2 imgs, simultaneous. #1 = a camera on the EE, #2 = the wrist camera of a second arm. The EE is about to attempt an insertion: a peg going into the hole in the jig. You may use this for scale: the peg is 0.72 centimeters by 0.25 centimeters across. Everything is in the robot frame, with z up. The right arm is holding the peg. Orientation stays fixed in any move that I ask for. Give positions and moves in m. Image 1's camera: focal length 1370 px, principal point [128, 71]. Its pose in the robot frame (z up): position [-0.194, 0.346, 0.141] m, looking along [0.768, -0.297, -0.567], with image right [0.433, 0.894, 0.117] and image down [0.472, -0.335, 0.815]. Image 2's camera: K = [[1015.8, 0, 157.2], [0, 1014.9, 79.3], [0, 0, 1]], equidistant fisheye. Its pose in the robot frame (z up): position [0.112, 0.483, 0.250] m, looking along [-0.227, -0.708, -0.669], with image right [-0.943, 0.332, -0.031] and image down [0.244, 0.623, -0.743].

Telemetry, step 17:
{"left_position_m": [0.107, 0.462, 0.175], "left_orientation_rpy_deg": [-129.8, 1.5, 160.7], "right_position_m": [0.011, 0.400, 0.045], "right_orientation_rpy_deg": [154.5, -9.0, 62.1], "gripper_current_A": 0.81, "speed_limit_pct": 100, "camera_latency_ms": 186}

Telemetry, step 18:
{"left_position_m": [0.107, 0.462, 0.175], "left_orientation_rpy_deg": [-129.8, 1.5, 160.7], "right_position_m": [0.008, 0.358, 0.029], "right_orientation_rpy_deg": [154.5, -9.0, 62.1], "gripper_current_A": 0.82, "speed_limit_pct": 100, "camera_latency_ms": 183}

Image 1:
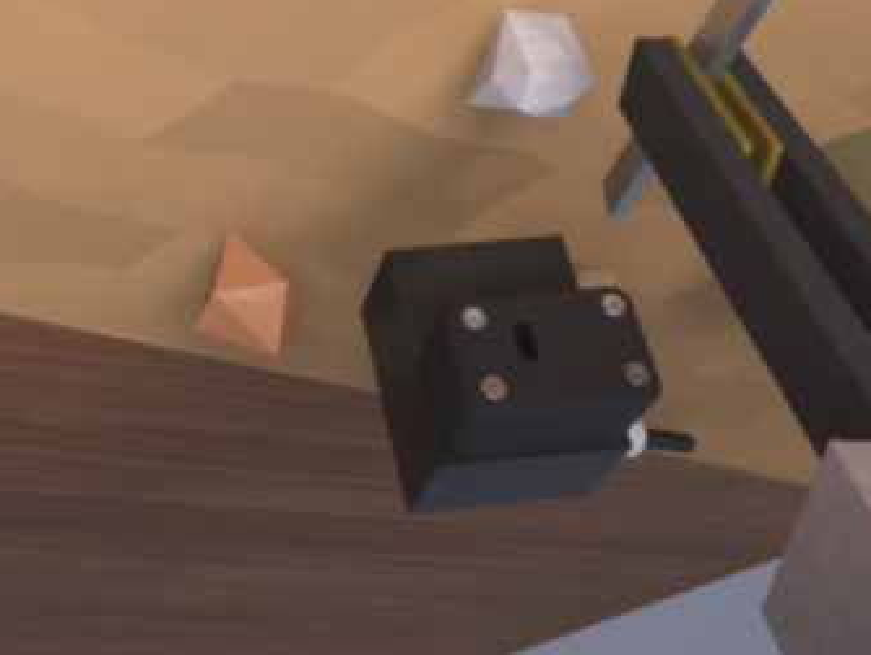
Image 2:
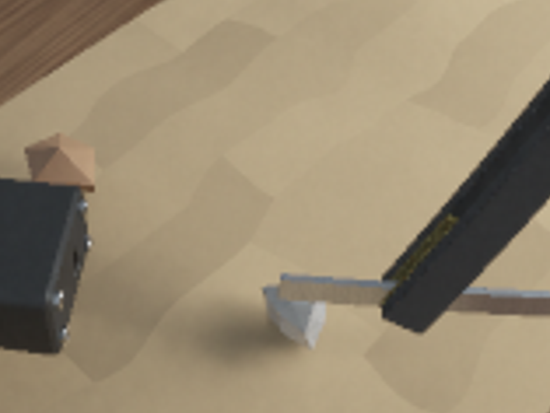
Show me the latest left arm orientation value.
[-129.8, 1.5, 160.7]
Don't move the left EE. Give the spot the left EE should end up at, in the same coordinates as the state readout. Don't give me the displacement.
[0.107, 0.462, 0.175]
